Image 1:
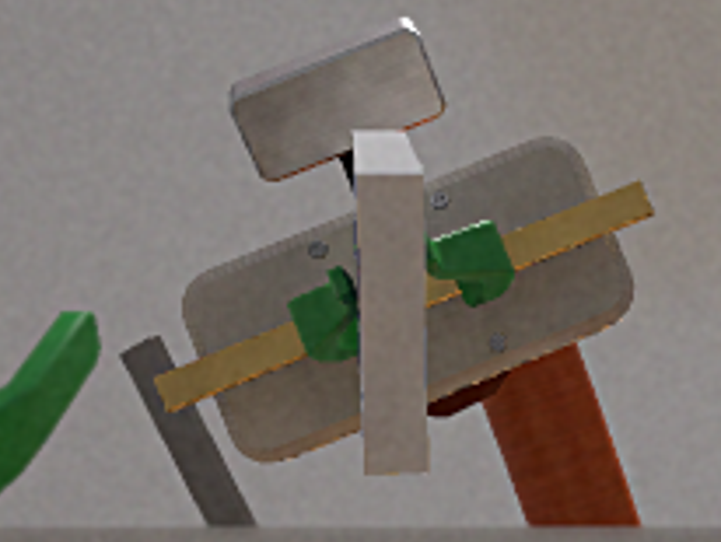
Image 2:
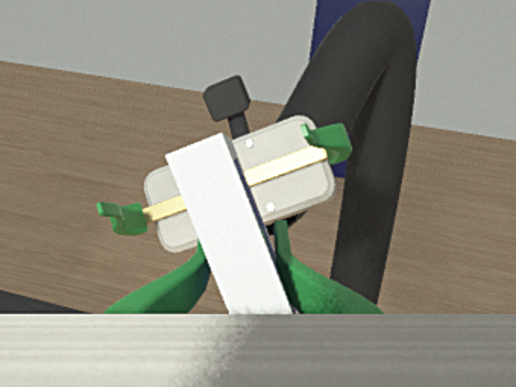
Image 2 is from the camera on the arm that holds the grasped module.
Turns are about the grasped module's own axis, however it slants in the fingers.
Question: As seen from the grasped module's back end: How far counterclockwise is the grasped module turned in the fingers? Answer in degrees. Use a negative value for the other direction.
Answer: 21
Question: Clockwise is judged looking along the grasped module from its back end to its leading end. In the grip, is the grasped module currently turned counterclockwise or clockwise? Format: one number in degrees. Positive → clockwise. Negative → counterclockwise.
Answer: -21
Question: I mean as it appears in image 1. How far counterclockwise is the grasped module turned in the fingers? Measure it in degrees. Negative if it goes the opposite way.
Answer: -21
